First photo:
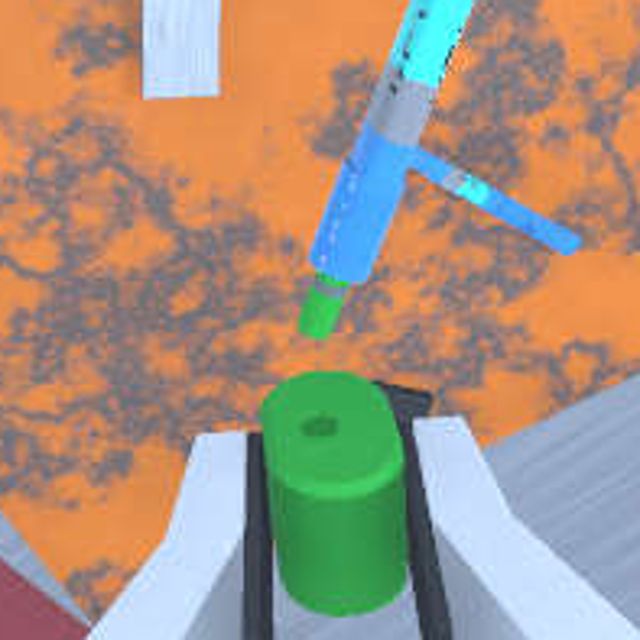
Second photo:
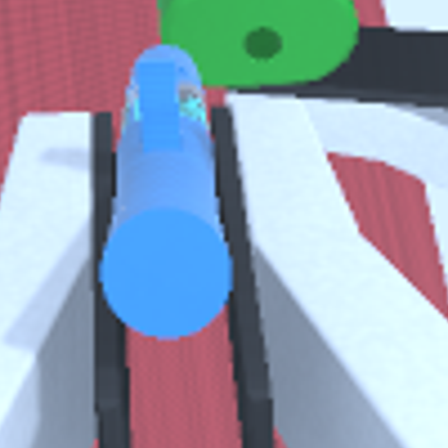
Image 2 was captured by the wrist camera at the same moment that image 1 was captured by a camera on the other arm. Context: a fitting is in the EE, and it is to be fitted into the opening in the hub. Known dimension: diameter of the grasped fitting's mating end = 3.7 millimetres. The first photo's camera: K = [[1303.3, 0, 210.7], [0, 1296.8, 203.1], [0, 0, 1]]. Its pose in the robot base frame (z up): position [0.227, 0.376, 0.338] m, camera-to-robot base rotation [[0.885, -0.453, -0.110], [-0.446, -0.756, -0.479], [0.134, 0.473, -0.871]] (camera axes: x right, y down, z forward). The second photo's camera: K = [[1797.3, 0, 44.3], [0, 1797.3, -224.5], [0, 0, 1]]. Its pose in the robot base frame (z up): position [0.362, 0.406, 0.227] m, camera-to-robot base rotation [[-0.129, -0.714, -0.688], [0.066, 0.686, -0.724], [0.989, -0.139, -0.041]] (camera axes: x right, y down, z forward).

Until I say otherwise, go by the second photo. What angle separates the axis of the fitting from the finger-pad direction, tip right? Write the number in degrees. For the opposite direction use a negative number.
1
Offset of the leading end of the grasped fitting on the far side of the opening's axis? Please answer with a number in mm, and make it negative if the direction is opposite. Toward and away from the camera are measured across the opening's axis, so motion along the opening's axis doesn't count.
-2
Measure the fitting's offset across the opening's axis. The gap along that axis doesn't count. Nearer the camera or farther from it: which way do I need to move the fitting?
Farther from it.
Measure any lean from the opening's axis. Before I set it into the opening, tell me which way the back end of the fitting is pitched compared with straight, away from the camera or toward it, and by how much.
Toward the camera by 23°
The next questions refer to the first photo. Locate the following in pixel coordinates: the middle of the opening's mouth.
[319, 425]
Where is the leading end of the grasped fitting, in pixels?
[313, 329]
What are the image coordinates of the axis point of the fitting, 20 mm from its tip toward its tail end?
[378, 161]
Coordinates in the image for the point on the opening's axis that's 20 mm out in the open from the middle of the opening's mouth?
[305, 251]
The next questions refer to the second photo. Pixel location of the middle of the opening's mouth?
[262, 44]
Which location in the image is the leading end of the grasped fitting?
[164, 65]
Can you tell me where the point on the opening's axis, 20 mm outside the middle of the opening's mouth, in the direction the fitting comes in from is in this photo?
[283, 157]
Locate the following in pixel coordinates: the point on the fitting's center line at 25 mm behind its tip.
[165, 111]
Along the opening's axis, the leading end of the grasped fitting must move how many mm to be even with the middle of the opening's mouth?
5 mm
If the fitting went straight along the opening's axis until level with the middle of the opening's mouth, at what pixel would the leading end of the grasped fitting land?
[162, 41]
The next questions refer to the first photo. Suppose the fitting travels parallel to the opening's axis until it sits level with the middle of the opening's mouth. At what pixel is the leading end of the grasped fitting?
[315, 366]
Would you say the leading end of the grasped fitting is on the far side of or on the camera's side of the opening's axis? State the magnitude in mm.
10 mm to the far side
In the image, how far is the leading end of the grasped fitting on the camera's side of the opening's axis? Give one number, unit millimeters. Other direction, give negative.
-10
